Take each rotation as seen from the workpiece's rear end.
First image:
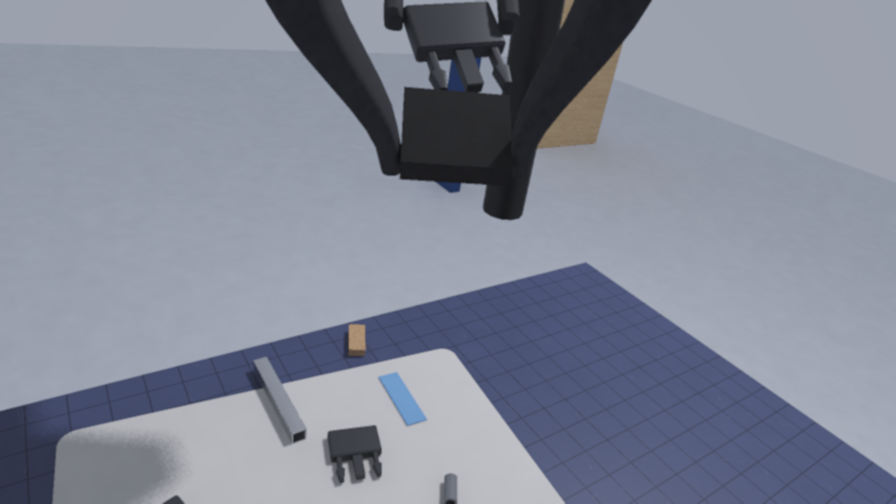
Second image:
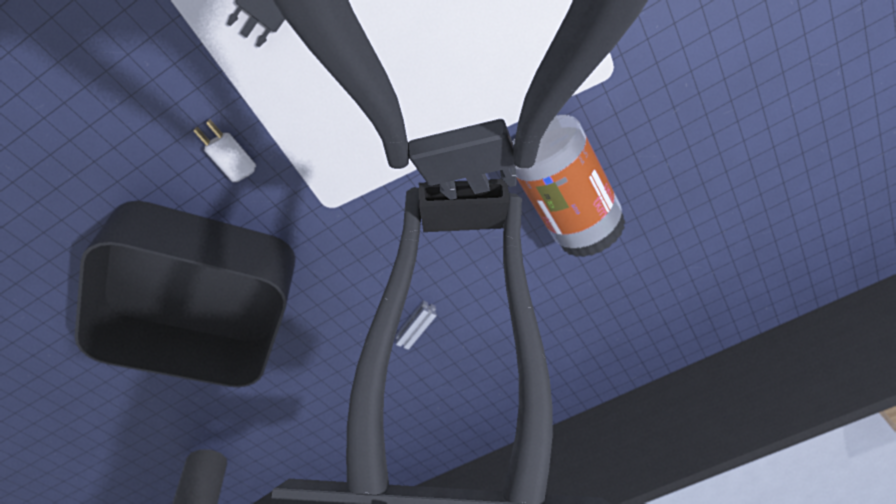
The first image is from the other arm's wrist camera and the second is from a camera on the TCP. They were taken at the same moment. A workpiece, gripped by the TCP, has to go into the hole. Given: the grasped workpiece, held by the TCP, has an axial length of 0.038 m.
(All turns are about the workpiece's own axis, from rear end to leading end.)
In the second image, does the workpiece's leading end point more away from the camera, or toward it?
Away
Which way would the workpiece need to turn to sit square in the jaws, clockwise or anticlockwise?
Clockwise
